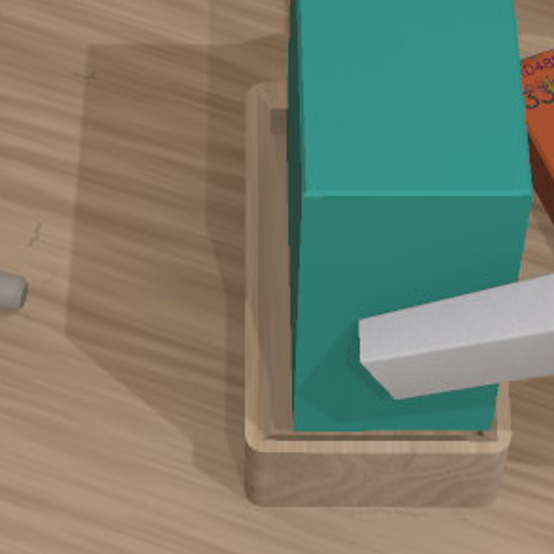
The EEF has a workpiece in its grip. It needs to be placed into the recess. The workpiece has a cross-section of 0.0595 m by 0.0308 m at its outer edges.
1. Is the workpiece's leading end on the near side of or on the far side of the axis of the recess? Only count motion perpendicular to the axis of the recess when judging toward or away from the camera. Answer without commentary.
Near side
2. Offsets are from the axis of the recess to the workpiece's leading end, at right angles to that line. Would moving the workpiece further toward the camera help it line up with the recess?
No
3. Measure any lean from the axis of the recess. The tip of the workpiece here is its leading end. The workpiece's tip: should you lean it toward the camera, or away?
away
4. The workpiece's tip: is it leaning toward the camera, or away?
toward
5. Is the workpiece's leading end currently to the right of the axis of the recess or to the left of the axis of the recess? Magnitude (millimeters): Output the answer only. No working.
2 mm right
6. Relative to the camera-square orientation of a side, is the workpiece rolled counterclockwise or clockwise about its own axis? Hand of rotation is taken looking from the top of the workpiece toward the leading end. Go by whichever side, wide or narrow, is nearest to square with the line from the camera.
Counterclockwise
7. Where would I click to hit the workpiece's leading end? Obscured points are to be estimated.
[383, 276]
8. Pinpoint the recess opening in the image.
[373, 259]
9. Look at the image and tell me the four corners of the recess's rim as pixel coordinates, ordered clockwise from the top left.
[270, 102], [468, 103], [485, 430], [270, 429]
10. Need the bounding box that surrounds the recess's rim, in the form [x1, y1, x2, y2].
[270, 102, 485, 430]
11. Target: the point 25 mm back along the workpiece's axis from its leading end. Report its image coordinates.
[392, 182]
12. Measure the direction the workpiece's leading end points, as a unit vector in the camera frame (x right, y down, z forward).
[0.00, 0.54, 0.84]
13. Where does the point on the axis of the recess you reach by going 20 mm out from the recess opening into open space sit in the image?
[380, 194]
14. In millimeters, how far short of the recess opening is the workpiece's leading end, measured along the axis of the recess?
4 mm
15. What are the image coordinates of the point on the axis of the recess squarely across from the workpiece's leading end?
[374, 247]
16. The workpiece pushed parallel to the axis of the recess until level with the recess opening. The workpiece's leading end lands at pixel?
[382, 288]
